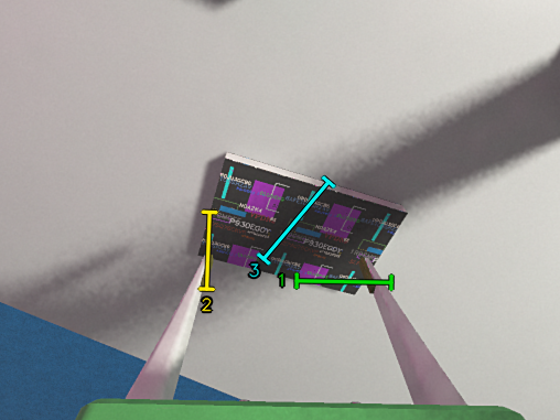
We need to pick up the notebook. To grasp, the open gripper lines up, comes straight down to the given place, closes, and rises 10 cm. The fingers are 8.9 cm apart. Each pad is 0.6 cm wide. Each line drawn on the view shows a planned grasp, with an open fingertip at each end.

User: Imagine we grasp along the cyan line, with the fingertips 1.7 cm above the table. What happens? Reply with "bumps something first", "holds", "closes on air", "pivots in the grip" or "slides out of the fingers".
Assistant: closes on air
